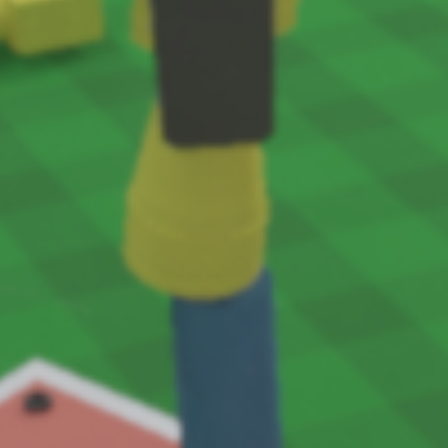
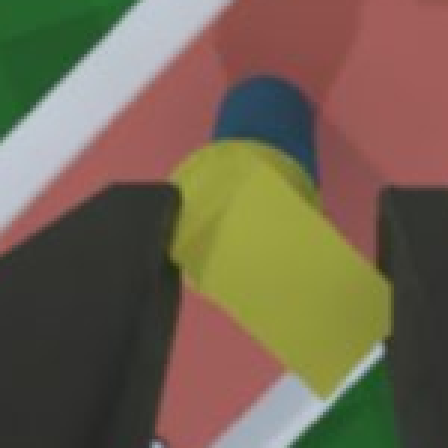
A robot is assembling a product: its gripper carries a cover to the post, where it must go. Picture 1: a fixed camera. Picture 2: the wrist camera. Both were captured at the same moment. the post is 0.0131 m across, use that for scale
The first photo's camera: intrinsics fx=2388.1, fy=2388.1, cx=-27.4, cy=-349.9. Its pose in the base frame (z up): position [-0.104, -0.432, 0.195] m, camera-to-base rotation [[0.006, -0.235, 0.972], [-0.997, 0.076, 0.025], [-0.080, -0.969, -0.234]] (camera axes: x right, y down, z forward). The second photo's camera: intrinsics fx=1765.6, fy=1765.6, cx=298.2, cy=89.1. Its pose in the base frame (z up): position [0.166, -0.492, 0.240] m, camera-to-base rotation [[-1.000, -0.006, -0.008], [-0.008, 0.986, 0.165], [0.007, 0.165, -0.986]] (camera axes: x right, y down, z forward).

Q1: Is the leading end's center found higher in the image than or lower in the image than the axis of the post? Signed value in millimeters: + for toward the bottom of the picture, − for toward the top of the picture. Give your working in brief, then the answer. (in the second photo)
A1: Leading end at (237, 216), post at (261, 185)
Gap along the axis ≈ 1.9 mm
Pushed straight on, it lands at (237, 212)
Its miss has a component of 27.7 px toward the bottom of the picture
Scale that way ≈ 8.65 px/mm
Offset = 27.7 / 8.65 = 3.2 mm
Answer: 3.2

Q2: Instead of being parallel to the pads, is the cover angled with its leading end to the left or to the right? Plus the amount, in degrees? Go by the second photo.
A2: 7° left

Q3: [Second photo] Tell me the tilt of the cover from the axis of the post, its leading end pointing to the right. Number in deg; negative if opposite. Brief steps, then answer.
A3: Leading end at (237, 216)
50 mm back along its center line: (293, 282)
If it were straight, that would be at (220, 357)
The difference has a component of 73.1 px to the right
At about 11.92 px/mm, that's 73.1 / 11.92 = 6.1 mm
Its back end leans asin(6.1 / 50) = 7° that way, so its leading end points to the left
Answer: -7

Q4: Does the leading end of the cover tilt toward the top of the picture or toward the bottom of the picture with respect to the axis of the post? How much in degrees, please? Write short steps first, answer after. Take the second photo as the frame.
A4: Leading end at (237, 216)
50 mm back along its center line: (293, 282)
If it were straight, that would be at (220, 357)
The difference has a component of 72.0 px toward the top of the picture
At about 11.5 px/mm, that's 72.0 / 11.5 = 6.3 mm
Its back end leans asin(6.3 / 50) = 7° that way, so its leading end points toward the bottom of the picture
Answer: 7° down
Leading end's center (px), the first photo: (192, 258)
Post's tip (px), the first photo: (220, 280)
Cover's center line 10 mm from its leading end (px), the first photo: (198, 190)
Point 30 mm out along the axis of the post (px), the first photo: (206, 58)
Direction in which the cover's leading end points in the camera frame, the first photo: [-0.05, 0.93, 0.35]
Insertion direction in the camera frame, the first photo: [0.08, 0.97, 0.23]
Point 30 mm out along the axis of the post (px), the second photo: (256, 253)
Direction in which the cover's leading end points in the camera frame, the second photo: [-0.13, -0.04, 0.99]
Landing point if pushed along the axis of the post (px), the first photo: (193, 271)
